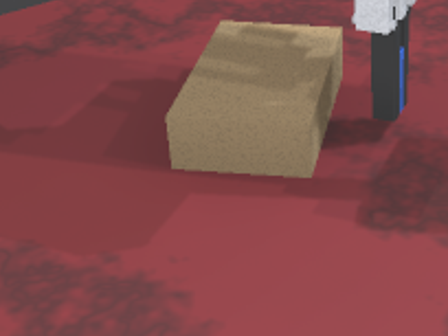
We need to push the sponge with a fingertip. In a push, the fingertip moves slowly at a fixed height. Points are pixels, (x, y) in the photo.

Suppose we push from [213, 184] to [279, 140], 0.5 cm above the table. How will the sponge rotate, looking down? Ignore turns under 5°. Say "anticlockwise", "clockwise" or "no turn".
anticlockwise
